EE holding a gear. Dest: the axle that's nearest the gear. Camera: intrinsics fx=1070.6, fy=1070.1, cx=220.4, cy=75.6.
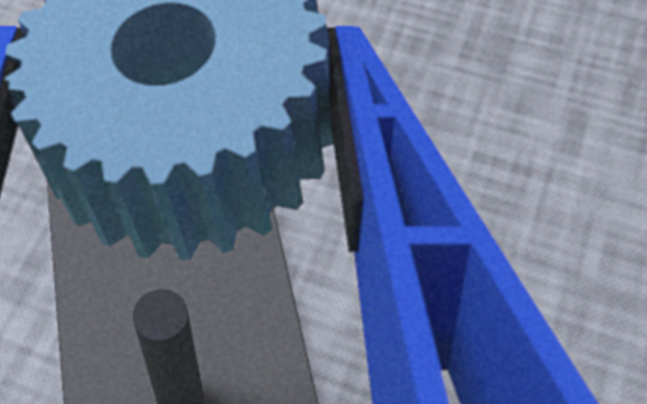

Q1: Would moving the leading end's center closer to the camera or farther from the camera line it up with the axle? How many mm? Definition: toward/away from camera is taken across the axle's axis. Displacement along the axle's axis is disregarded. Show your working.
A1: Leading end at (188, 127), axle at (160, 314)
Gap along the axis ≈ 66.9 mm
Pushed straight on, it lands at (218, 332)
Its miss has a component of 30.5 px closer to the camera
Scale that way ≈ 4.85 px/mm
Offset = 30.5 / 4.85 = 6.3 mm
Final answer: Farther, 6.3 mm
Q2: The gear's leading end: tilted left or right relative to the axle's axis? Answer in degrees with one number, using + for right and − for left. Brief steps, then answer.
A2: Leading end at (188, 127)
10 mm back along its center line: (175, 84)
If it were straight, that would be at (181, 83)
The difference has a component of 6.3 px left
At about 7.55 px/mm, that's 6.3 / 7.55 = 0.8 mm
Its top leans asin(0.8 / 10) = 5° that way, so its leading end points right
Final answer: 5
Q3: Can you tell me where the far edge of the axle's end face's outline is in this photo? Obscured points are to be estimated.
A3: (155, 289)
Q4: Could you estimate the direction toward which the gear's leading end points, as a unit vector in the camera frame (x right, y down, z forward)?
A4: [0.14, 0.60, 0.79]
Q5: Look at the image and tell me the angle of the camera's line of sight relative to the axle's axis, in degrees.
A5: 27°
